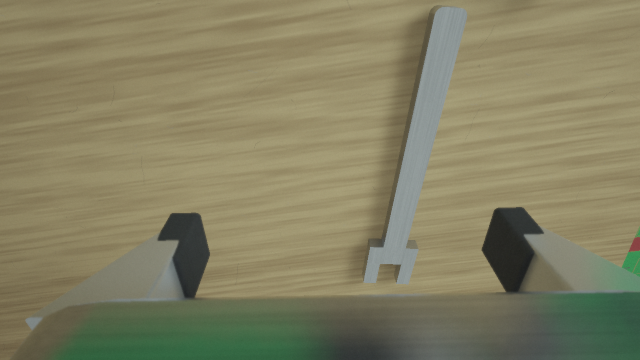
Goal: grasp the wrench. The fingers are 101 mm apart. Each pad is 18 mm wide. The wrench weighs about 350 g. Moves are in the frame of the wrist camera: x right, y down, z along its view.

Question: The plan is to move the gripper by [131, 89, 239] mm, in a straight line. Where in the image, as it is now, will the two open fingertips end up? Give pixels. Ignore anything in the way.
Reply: [405, 283] and [501, 281]

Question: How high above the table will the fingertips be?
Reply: -37 mm

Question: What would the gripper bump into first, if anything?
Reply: The wrench
